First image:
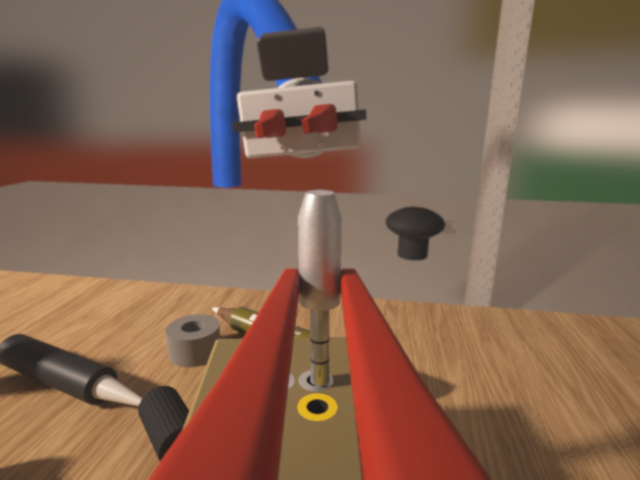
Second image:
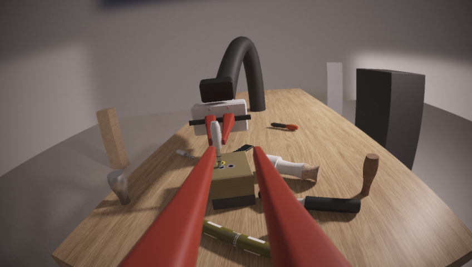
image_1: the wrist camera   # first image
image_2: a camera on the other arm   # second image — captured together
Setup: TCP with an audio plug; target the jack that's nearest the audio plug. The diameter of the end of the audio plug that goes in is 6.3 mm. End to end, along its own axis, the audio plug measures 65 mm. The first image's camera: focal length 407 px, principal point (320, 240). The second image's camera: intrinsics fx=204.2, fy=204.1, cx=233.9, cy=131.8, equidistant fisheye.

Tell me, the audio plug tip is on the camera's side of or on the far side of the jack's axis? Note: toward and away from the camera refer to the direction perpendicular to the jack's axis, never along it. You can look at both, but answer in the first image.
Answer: Camera's side

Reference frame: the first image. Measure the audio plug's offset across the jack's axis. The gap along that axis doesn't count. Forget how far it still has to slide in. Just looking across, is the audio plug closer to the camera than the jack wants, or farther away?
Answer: closer

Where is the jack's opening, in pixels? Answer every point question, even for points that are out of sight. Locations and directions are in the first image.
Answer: (315, 380)

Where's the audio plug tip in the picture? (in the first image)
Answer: (319, 382)

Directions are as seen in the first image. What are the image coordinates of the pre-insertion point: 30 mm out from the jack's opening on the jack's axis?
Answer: (316, 299)

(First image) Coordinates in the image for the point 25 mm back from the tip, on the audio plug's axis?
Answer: (319, 315)

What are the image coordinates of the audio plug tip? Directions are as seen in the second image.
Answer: (220, 166)

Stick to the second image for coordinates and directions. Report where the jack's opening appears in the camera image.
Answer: (221, 167)

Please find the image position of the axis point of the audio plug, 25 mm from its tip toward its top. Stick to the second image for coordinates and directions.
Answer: (218, 150)

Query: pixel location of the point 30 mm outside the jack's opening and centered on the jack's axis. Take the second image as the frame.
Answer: (218, 147)

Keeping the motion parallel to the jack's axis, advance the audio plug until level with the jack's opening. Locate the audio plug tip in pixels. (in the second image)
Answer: (220, 166)

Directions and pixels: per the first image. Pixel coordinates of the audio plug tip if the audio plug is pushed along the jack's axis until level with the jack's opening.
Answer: (319, 382)

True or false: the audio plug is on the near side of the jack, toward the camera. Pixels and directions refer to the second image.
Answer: False

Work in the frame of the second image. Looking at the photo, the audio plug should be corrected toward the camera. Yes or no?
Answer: Yes

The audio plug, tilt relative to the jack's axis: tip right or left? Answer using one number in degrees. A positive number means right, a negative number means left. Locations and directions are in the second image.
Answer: 0

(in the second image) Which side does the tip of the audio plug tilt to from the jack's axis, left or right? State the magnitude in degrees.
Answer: 0°
